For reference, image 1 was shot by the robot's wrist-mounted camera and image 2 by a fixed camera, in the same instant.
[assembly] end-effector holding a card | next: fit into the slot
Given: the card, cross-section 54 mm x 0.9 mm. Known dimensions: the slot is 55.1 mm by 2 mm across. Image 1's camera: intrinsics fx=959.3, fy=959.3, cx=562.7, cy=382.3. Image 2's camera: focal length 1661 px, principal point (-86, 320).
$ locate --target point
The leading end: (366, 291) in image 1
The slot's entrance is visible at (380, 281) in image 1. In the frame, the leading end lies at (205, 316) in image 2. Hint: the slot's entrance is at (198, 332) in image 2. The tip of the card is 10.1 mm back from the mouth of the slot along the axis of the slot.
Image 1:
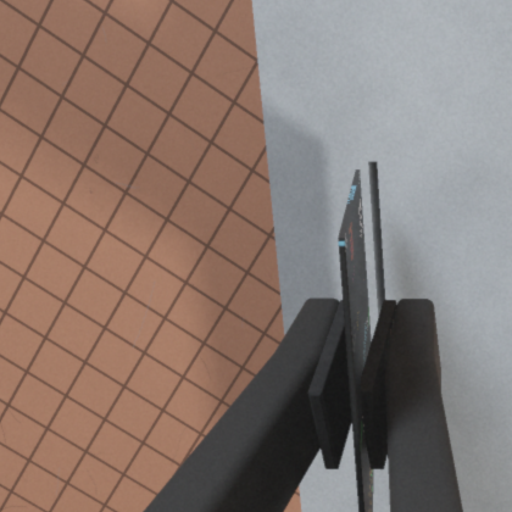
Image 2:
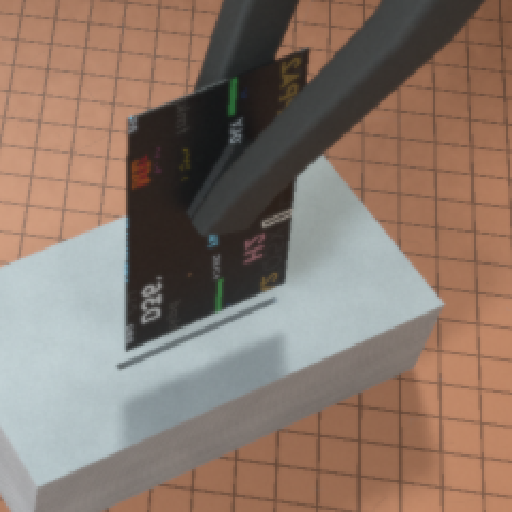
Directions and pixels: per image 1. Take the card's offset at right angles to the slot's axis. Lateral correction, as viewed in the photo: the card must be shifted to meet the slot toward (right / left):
Right

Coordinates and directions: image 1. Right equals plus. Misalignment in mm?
-1 mm

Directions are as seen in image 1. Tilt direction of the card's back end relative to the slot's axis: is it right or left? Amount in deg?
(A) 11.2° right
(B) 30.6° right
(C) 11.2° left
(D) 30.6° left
A

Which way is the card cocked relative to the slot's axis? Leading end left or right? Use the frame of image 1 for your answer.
Left

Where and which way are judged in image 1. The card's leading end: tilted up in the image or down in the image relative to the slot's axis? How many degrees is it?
Down, 0.1°

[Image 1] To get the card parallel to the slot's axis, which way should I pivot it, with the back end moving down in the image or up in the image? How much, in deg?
Down, 0.1°
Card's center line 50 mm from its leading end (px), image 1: (361, 354)
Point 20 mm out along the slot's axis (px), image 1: (361, 301)
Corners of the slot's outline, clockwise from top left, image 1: (368, 163), (377, 163), (391, 390), (382, 390)
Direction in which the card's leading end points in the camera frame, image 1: [-0.17, -0.31, 0.93]
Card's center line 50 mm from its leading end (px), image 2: (213, 188)
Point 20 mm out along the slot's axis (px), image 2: (208, 294)
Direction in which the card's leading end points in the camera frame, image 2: [0.08, 0.69, 0.72]
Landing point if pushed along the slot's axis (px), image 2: (200, 335)
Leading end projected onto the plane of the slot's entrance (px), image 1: (375, 281)

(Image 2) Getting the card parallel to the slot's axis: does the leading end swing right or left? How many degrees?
Left, 7.8°

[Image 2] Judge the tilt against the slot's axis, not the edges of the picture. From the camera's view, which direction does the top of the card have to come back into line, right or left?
Right
